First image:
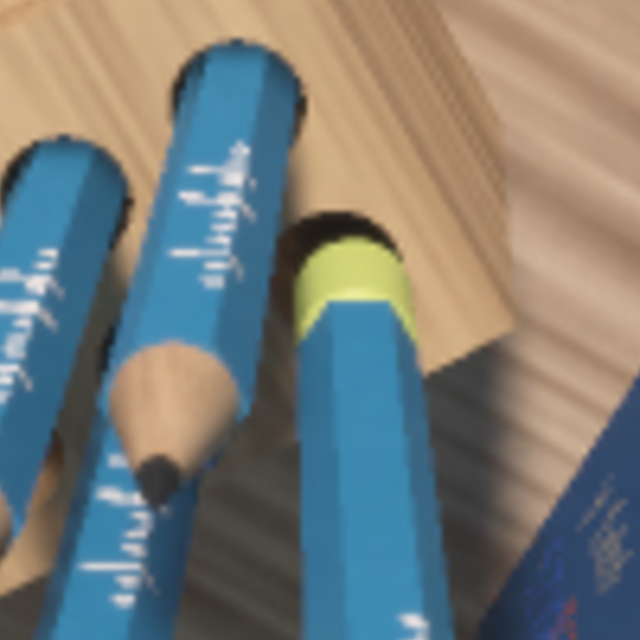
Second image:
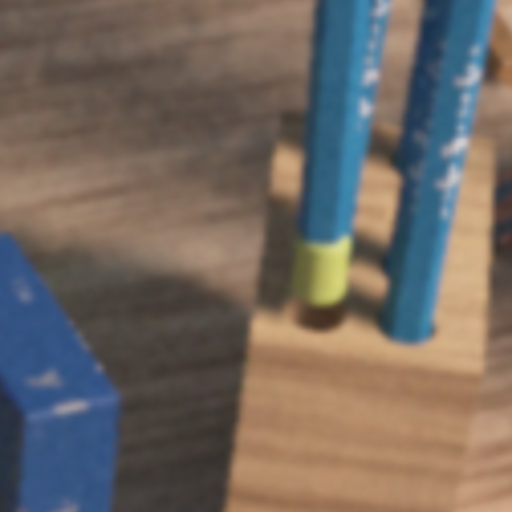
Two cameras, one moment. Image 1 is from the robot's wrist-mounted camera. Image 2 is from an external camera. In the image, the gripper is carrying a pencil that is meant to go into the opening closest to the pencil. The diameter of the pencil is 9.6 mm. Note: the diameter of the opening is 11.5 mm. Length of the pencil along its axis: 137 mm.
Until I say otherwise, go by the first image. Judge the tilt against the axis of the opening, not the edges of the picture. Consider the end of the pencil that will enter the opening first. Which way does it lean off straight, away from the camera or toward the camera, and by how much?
Toward the camera, 2°
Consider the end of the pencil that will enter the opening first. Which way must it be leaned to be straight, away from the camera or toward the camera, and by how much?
Away from the camera, 2°
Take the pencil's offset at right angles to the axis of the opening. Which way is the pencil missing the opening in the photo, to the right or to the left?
It's missing it to the right.
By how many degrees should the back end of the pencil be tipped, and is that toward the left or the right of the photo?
3°, toward the left.
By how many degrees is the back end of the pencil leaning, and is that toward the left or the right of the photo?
3°, toward the right.
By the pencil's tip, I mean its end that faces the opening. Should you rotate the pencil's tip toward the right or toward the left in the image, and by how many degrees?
Toward the right, 3°
